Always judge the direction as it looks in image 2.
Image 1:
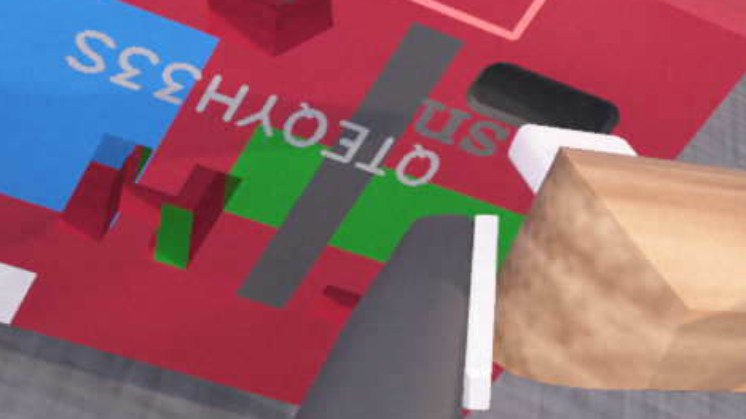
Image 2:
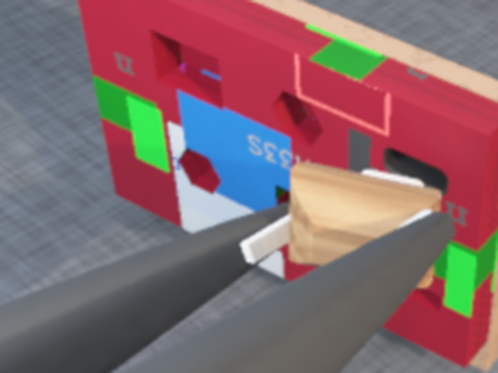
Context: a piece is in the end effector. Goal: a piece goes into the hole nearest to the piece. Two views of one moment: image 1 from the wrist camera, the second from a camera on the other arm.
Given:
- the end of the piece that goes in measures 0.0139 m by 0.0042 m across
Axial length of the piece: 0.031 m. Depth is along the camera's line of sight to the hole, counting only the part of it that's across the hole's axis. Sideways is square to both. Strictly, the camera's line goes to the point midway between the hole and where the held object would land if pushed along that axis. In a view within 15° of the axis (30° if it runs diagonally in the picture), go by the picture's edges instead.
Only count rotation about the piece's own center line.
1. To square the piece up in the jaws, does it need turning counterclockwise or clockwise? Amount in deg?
22° counterclockwise
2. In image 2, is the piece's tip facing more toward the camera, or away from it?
away
